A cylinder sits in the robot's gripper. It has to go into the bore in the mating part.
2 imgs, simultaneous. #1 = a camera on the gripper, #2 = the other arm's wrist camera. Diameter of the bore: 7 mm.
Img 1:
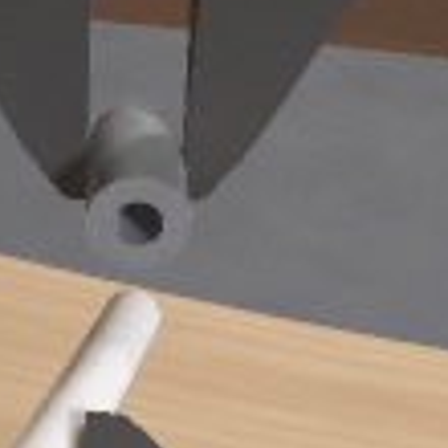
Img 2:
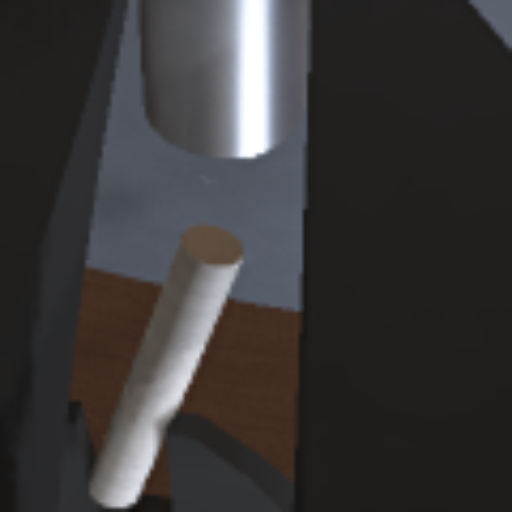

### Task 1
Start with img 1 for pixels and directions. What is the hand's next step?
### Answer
Swing the cylinder's back end 14 deg right and 11 deg to the far side, pivoting on its leading end. Move the cylinder 1.2 mm right. Then slide it straight in.
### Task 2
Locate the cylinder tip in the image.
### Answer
(132, 314)
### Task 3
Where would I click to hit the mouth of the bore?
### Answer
(138, 224)
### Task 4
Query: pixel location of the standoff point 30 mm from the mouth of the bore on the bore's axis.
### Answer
(144, 357)
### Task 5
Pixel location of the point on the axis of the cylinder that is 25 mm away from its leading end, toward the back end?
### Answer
(72, 418)
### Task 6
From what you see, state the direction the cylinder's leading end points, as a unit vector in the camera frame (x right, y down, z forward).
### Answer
[0.27, -0.18, 0.95]
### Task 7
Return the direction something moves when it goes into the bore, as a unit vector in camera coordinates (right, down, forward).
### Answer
[0.02, -0.36, 0.93]
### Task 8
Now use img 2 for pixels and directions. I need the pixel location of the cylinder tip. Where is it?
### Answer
(213, 245)
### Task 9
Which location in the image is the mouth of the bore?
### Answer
(223, 102)
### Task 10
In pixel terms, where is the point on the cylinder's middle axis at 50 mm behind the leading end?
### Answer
(113, 486)
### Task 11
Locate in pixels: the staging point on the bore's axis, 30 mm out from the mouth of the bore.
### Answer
(225, 288)
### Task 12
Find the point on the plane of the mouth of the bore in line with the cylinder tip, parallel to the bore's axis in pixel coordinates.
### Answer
(210, 103)
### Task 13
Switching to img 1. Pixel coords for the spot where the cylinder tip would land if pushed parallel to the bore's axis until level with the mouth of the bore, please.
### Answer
(129, 222)
